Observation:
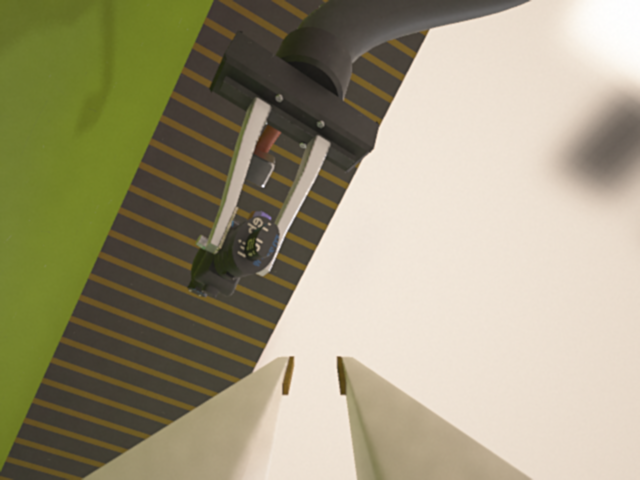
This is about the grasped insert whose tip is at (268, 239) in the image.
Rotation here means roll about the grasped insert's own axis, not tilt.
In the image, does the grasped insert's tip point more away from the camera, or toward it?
toward
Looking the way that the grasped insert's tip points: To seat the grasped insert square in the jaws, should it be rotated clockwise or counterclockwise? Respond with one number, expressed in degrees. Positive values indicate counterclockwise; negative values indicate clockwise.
-3
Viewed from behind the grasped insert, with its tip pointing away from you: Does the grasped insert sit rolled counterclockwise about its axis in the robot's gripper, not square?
yes
